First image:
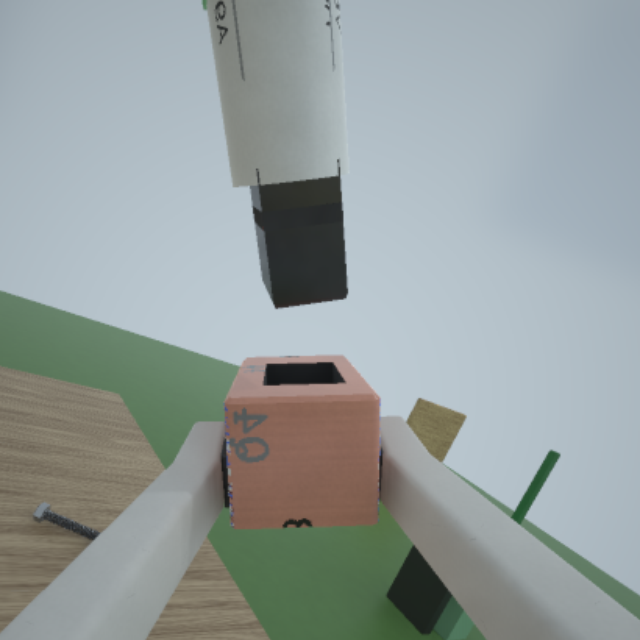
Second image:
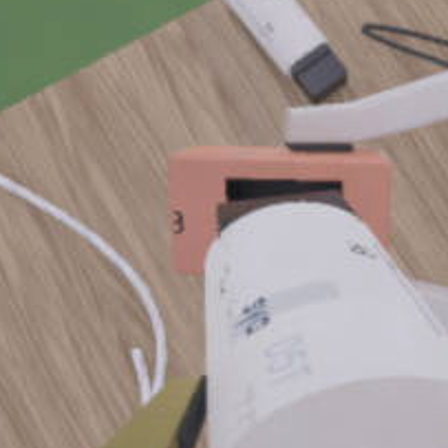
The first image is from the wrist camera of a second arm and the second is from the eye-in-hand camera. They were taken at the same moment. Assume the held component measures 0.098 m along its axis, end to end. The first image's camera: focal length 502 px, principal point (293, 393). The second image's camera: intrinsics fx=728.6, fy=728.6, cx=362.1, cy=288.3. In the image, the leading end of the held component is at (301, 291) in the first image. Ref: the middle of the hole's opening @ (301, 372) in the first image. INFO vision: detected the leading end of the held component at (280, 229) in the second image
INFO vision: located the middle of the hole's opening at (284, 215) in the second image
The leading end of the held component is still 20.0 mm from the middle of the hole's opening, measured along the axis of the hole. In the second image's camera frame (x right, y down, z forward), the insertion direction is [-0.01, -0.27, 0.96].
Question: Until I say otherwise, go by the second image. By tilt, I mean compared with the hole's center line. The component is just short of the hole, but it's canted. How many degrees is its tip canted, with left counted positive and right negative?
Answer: +11°
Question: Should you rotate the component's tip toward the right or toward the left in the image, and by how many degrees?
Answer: Toward the right, 11°
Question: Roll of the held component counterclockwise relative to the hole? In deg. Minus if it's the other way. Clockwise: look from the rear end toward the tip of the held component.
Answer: 6
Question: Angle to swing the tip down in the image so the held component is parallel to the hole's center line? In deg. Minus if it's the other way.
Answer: 5
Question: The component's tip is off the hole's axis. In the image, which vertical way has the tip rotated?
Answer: Up
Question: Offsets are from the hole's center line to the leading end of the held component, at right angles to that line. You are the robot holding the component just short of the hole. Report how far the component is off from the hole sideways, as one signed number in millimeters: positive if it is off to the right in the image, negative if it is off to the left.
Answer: +1 mm
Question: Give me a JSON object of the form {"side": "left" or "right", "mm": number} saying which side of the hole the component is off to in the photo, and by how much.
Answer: {"side": "right", "mm": 1}
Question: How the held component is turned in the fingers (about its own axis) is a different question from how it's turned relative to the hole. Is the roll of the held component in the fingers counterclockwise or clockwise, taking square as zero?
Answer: Counterclockwise
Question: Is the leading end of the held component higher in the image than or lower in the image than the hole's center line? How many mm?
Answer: 0 mm
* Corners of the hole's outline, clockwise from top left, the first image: (266, 363), (332, 362), (346, 383), (262, 385)
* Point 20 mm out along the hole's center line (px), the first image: (300, 291)
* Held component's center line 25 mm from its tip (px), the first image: (290, 179)
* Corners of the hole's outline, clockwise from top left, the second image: (225, 177), (343, 180), (342, 251), (227, 249)
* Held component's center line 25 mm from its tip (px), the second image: (293, 264)
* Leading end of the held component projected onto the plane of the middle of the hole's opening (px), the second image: (288, 214)
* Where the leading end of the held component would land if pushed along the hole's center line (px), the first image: (302, 373)
